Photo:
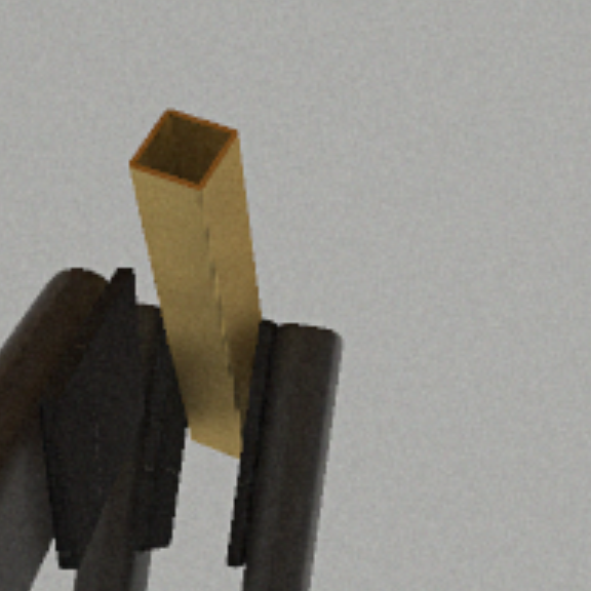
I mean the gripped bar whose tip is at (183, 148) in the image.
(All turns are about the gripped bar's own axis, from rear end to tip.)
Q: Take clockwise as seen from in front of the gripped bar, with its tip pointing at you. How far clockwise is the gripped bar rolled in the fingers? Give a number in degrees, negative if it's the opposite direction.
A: 14.2
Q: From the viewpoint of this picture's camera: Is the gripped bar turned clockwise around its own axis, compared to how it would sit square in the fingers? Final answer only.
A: yes
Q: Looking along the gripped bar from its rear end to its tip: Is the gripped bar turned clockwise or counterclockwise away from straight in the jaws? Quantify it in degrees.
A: 14.2° counterclockwise
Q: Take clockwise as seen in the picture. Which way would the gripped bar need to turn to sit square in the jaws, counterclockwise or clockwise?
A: counterclockwise
